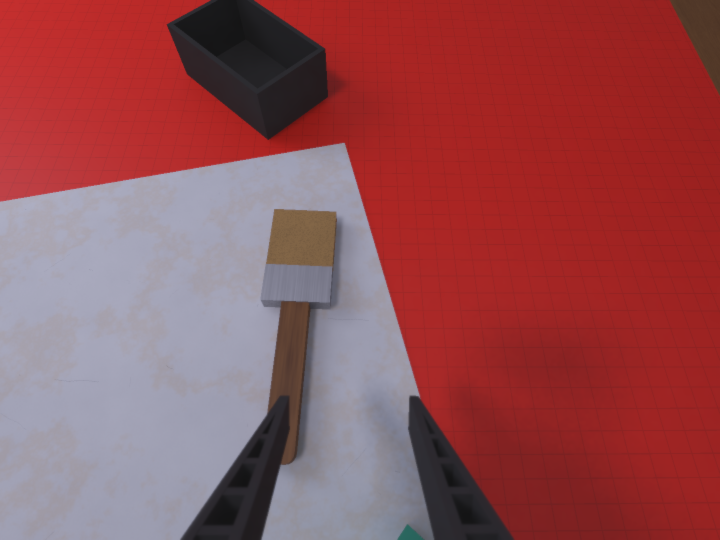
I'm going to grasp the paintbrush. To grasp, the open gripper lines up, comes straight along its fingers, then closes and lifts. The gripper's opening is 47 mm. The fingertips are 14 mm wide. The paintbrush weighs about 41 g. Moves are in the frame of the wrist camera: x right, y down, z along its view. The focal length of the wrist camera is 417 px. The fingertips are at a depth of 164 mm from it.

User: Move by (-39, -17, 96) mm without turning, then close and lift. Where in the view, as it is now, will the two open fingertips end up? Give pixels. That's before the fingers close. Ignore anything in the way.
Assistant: (252, 332) and (327, 333)

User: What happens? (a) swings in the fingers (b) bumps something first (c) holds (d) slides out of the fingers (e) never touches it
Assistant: c
